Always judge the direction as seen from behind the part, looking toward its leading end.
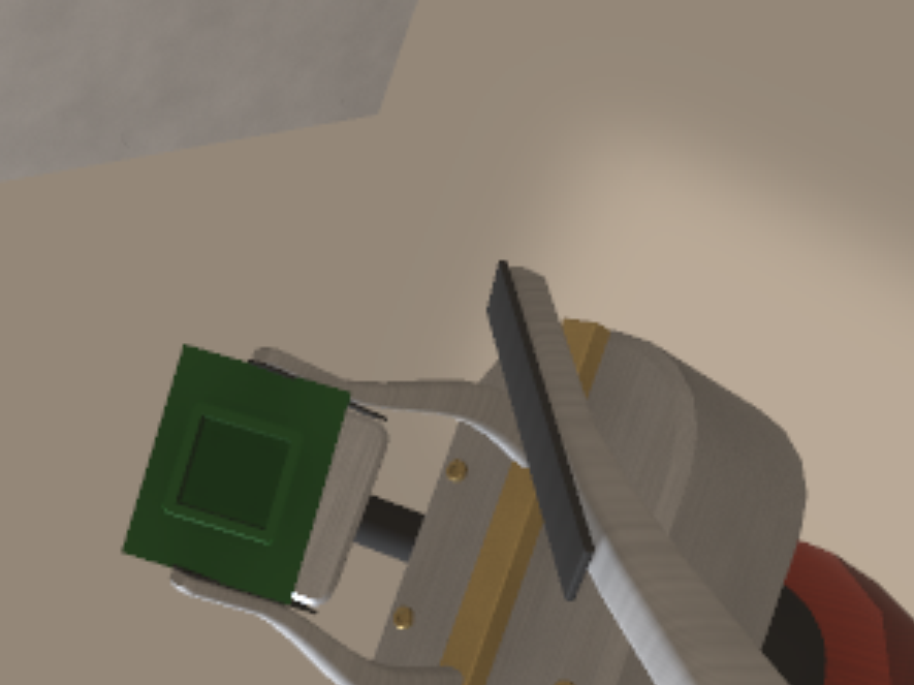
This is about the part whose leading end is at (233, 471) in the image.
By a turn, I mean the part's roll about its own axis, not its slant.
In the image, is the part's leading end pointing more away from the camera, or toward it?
Toward
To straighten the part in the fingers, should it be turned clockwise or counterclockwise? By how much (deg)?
4° counterclockwise
